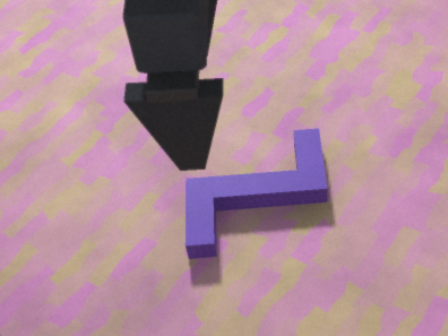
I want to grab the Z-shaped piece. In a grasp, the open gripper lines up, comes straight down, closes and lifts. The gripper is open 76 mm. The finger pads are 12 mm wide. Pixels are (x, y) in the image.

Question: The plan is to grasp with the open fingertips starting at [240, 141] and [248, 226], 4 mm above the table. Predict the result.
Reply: It's held firmly, and lifts cleanly.
